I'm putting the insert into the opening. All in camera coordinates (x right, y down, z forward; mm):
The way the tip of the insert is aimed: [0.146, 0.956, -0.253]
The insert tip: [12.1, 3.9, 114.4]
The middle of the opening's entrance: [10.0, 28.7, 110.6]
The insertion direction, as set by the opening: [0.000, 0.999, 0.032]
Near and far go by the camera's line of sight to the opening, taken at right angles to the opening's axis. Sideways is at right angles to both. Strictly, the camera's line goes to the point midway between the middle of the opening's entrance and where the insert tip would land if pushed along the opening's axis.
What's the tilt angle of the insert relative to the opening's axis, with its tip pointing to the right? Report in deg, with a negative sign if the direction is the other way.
10

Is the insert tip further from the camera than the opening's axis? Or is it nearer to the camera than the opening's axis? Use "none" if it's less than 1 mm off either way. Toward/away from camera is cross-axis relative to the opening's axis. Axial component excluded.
further

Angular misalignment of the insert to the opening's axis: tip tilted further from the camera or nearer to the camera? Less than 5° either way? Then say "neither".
nearer

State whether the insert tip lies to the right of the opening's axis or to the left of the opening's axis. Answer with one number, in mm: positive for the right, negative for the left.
1.6
